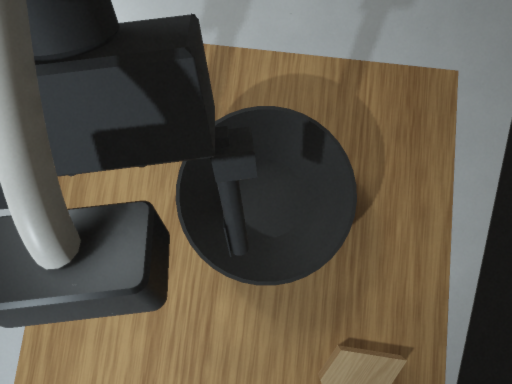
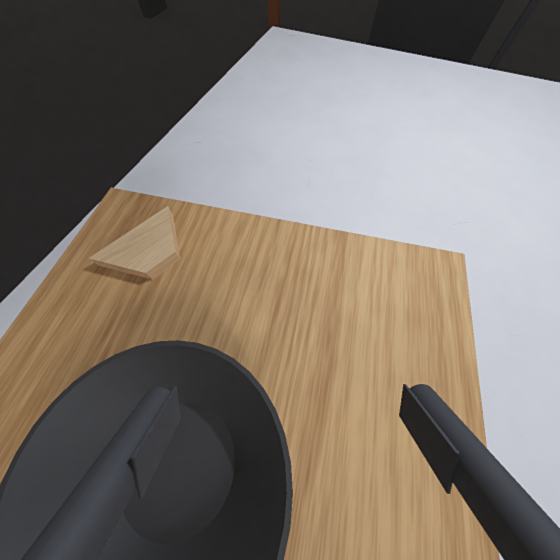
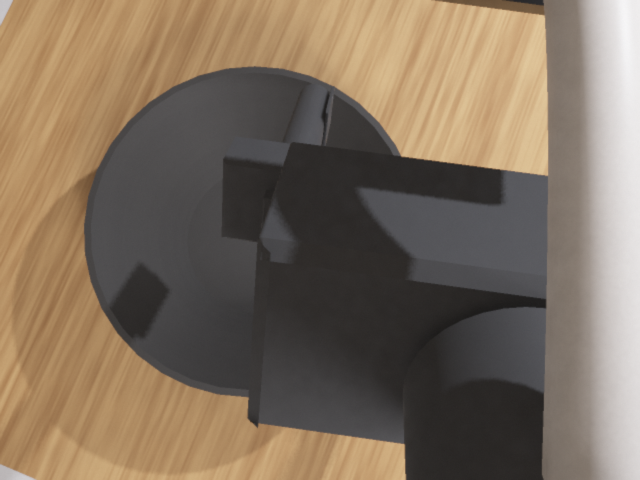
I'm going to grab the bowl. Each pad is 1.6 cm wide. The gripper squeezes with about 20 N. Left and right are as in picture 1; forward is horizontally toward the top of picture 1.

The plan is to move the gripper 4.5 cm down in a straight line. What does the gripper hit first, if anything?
Nothing
